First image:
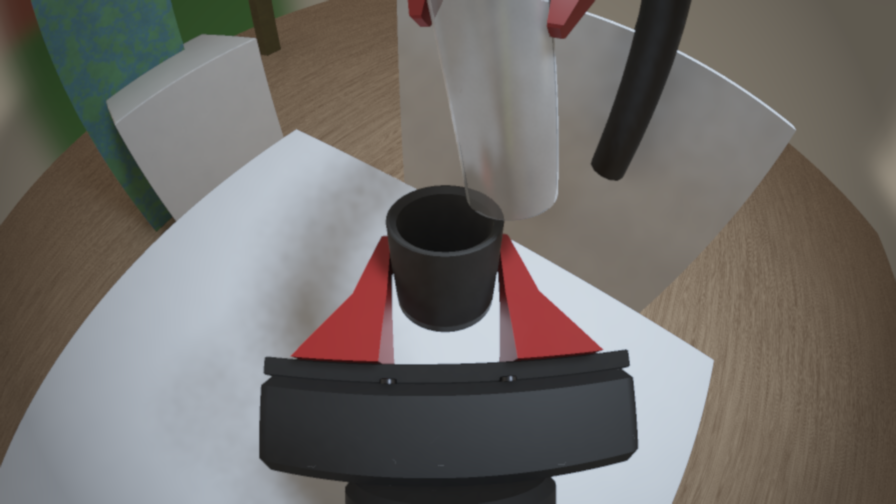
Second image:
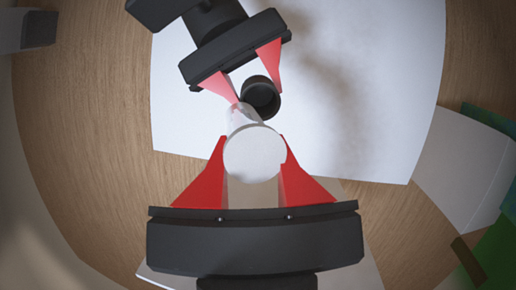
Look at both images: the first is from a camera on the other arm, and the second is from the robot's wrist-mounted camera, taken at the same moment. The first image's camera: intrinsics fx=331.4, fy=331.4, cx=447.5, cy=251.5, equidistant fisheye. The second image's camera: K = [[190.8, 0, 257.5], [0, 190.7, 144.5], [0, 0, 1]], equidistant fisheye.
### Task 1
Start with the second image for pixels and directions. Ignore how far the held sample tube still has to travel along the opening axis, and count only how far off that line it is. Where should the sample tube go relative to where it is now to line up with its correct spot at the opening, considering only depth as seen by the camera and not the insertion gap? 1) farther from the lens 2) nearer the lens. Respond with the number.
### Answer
2
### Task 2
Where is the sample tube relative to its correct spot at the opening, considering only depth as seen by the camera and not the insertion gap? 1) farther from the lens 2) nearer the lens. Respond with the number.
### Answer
1
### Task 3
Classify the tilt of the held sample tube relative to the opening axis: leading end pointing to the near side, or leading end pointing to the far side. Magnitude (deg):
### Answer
far side, 7°
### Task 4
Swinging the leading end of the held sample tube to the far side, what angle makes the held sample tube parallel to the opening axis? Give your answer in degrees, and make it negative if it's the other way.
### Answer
-7
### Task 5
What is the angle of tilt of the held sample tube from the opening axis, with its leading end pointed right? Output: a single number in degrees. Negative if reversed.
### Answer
-8
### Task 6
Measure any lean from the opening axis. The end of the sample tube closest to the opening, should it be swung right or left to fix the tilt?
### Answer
It should be swung right.
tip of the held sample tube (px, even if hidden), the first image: (512, 193)
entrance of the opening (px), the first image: (444, 214)
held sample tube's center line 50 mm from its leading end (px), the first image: (494, 30)
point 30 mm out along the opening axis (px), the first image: (444, 125)
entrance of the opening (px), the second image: (260, 102)
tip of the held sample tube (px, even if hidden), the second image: (240, 117)
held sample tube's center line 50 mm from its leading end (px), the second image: (249, 139)
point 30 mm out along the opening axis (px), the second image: (262, 115)
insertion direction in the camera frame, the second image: [-0.05, -0.53, 0.85]
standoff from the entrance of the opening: 7 mm
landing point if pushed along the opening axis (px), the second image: (240, 114)
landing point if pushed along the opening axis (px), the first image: (509, 212)
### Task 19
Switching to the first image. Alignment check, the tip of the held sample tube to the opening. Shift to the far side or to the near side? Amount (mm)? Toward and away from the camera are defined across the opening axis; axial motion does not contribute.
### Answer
near side, 4 mm
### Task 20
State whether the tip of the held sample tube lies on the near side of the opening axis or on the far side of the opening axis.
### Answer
far side
